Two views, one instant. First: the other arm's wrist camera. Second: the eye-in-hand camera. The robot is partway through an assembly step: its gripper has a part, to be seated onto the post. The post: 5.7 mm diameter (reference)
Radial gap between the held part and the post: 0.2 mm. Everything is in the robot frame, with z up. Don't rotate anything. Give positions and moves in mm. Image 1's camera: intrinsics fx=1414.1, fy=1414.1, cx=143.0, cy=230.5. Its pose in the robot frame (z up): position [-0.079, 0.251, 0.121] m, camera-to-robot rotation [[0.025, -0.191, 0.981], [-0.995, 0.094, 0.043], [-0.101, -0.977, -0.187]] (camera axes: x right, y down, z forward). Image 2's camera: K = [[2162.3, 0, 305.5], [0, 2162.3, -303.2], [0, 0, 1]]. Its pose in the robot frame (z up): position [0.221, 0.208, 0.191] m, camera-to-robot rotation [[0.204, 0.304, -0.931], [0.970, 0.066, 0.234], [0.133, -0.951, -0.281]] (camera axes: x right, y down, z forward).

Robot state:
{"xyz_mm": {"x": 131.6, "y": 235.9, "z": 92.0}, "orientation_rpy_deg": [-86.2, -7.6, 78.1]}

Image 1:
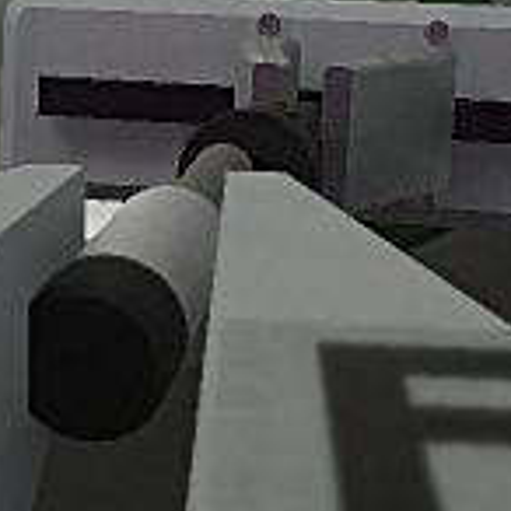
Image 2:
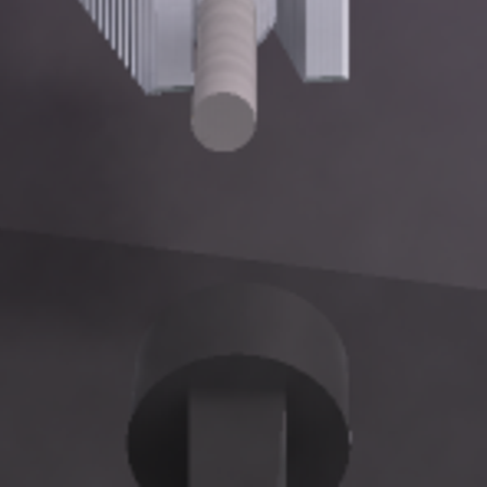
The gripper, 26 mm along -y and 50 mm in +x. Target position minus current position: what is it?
{"x": 50.0, "y": -26.0, "z": 0.0}
